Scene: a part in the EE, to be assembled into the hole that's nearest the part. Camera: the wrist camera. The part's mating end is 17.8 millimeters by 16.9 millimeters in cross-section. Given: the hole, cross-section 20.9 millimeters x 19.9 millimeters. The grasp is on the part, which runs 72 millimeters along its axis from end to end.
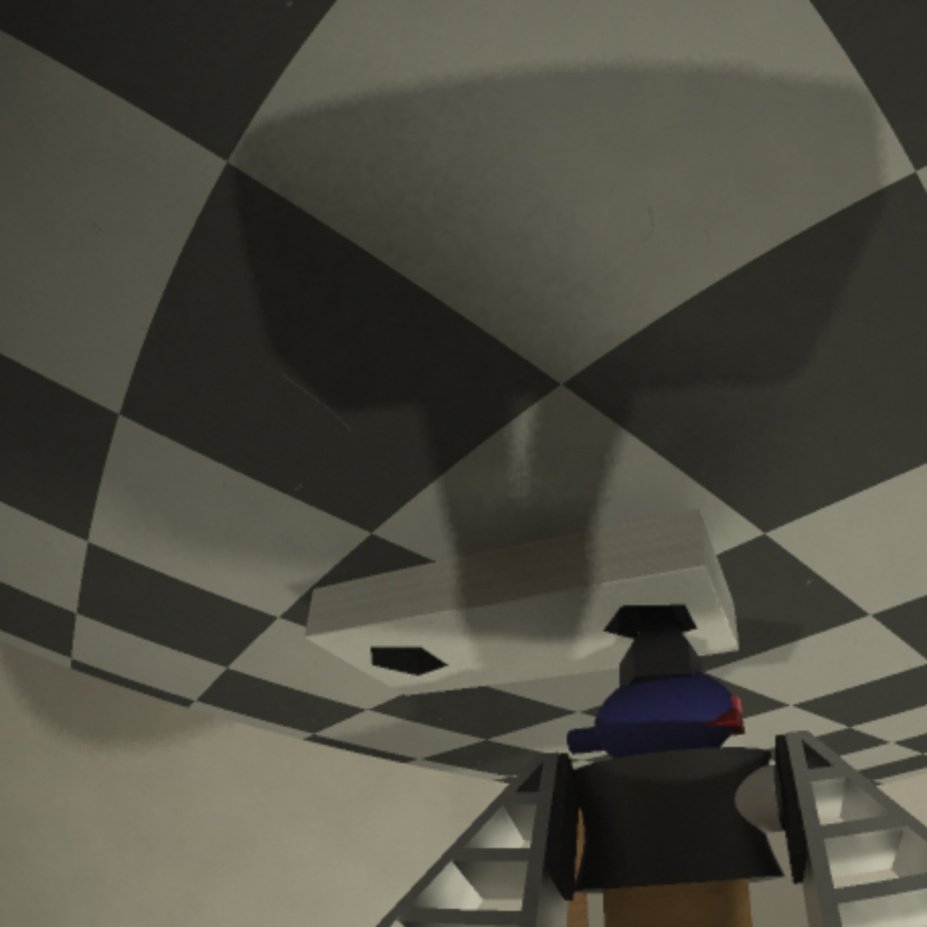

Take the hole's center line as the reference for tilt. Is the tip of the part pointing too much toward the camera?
No
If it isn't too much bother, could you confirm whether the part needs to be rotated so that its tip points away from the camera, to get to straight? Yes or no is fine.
No
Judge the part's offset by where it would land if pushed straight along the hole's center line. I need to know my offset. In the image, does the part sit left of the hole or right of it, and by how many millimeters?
Right of it, 2 mm
